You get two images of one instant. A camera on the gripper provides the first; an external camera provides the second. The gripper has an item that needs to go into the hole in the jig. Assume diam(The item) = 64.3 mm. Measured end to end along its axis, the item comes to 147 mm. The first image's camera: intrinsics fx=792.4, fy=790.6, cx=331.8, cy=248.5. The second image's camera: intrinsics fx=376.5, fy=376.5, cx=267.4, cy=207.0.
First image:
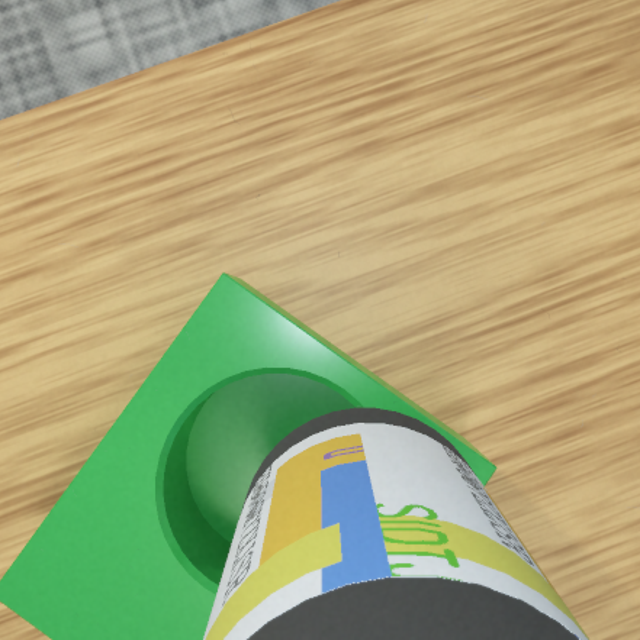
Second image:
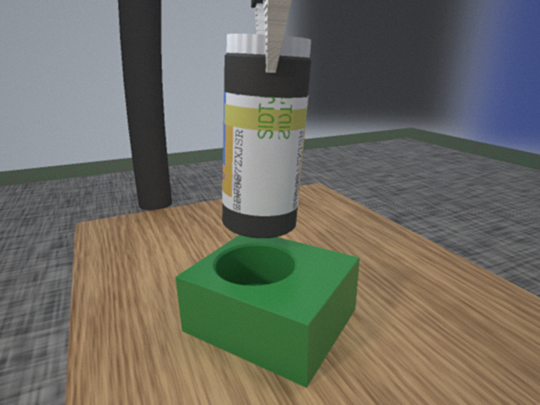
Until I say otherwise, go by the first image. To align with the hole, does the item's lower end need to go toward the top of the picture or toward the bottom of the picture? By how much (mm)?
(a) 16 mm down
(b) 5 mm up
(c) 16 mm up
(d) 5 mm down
b

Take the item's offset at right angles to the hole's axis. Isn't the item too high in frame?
No

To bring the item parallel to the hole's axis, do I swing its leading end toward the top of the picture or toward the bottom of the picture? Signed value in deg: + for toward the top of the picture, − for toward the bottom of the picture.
-4.2

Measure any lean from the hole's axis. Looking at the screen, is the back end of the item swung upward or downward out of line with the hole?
downward

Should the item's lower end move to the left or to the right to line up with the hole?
Left
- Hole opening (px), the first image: (274, 487)
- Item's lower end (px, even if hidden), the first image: (363, 527)
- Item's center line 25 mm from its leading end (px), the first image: (370, 565)
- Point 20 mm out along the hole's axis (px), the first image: (270, 504)
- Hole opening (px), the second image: (255, 262)
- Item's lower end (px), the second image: (259, 223)
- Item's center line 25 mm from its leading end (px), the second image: (260, 196)
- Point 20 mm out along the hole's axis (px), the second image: (254, 240)
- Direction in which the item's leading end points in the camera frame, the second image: [-0.06, 0.93, 0.36]
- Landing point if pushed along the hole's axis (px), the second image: (259, 247)
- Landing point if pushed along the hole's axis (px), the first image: (359, 504)
